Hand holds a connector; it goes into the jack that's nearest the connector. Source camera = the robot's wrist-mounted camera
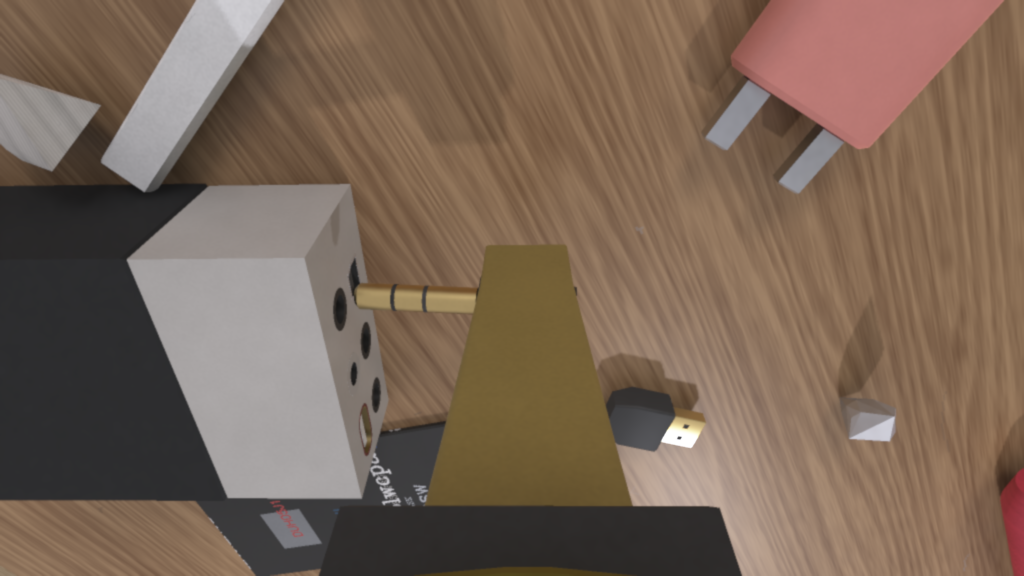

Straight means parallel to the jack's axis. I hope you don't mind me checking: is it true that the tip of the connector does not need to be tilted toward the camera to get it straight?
No

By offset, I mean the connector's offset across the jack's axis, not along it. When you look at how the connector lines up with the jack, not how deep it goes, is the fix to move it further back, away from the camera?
Yes

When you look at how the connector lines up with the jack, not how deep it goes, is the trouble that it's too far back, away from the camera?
No

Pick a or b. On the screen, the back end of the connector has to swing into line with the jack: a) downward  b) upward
b

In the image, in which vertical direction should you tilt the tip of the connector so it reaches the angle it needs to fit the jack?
Down

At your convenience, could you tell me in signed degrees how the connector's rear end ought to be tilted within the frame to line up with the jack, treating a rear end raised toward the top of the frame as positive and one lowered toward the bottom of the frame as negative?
+2.9°

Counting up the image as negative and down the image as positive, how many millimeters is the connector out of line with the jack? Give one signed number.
-3.2 mm

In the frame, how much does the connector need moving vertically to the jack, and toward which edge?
3.2 mm, toward the bottom edge

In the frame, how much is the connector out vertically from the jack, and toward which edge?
3.2 mm, toward the top edge
